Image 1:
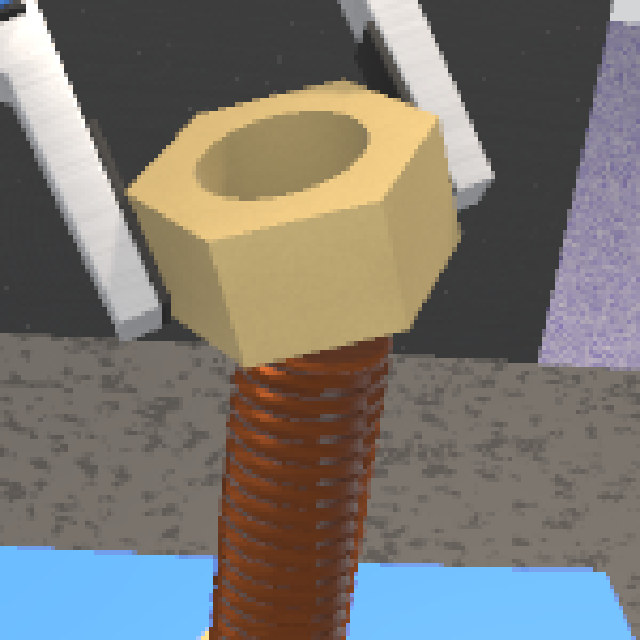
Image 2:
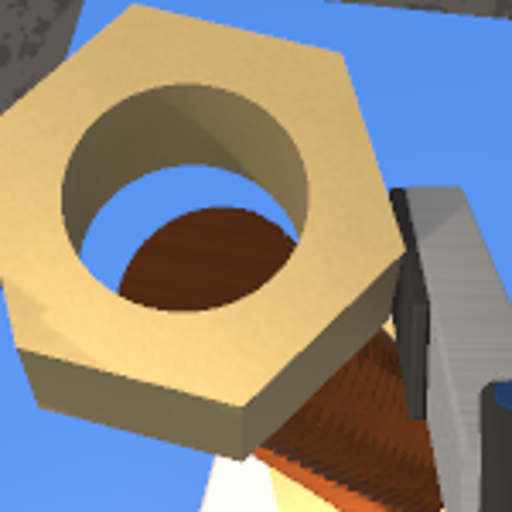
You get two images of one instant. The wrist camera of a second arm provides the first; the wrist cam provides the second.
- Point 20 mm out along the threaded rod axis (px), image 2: [133, 244]
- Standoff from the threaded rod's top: 9 mm
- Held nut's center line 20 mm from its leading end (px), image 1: [281, 155]
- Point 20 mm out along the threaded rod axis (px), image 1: [332, 204]

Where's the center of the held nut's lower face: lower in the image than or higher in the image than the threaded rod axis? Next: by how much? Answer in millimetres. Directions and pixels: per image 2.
Higher, 1 mm

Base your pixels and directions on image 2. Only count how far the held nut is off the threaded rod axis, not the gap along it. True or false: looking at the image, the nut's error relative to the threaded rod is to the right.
True

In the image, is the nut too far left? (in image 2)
No
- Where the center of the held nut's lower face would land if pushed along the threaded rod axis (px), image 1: [304, 331]
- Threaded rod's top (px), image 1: [316, 328]
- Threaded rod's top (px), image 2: [204, 300]

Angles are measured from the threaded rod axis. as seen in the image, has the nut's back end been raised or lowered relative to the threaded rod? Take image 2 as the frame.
it's been raised.

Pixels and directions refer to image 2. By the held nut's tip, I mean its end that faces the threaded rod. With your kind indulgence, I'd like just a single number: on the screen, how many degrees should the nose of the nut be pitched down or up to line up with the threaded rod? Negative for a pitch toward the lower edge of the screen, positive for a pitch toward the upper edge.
+2°

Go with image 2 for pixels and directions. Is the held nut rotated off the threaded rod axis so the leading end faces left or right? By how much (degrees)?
Left, 20 deg

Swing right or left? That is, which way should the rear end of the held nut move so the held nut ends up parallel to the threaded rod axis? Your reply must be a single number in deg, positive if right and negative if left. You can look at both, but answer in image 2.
-20
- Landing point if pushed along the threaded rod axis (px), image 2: [221, 293]
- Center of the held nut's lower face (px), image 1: [311, 275]
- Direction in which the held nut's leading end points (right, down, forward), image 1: [0.17, 0.76, 0.63]
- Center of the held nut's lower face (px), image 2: [191, 268]

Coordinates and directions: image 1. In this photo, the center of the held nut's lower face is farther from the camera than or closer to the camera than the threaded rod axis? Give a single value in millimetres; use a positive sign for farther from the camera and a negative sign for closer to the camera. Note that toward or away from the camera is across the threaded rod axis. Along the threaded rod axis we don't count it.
-1
